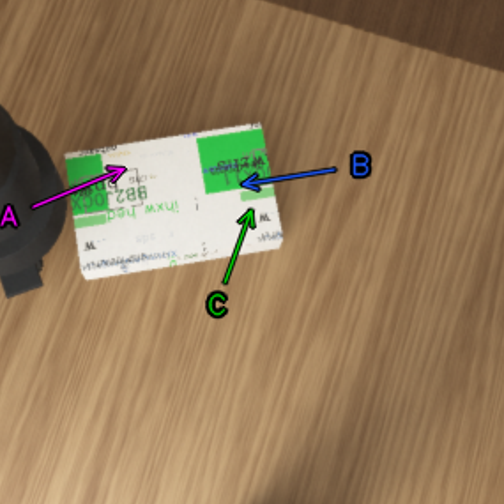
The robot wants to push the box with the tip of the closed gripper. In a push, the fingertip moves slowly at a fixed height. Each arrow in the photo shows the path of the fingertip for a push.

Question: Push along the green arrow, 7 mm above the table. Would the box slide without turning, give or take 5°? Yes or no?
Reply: No
